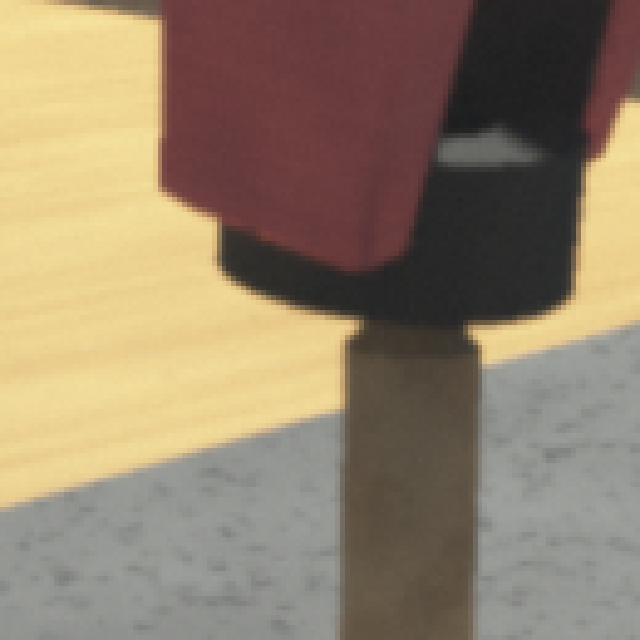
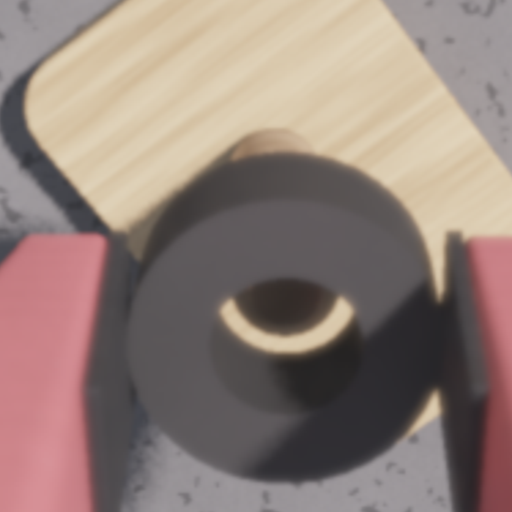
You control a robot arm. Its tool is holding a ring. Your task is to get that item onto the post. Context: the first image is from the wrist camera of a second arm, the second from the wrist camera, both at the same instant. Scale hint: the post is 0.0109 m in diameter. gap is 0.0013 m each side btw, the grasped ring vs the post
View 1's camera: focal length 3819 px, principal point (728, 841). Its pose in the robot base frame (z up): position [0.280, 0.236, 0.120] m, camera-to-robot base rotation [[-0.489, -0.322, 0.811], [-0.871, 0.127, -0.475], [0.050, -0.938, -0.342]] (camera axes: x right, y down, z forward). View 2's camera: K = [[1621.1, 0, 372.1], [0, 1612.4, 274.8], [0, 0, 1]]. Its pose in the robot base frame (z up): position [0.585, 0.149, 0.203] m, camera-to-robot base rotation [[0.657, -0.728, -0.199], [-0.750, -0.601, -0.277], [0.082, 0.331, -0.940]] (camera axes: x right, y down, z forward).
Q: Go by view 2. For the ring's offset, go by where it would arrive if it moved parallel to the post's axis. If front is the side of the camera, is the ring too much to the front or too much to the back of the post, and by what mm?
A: Too much to the front, 1.6 mm.

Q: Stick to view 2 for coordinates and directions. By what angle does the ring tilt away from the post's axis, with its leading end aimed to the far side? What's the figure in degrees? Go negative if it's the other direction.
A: -4

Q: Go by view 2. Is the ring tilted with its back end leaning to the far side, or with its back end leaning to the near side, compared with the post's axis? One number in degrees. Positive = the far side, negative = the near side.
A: +4
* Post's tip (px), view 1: (413, 319)
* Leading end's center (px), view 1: (395, 276)
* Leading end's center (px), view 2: (286, 288)
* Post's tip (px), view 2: (286, 292)
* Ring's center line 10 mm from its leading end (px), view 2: (286, 334)
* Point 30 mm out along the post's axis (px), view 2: (298, 420)
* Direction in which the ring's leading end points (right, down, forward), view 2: [-0.05, -0.40, 0.91]
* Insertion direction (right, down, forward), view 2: [-0.08, -0.33, 0.94]
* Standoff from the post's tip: 3.2 mm
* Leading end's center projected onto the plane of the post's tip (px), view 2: (285, 277)
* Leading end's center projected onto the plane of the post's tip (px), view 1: (394, 317)

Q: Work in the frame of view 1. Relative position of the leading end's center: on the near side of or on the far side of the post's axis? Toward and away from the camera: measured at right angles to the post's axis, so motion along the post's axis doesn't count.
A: Far side

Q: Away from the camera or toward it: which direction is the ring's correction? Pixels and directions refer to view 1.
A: Toward the camera.
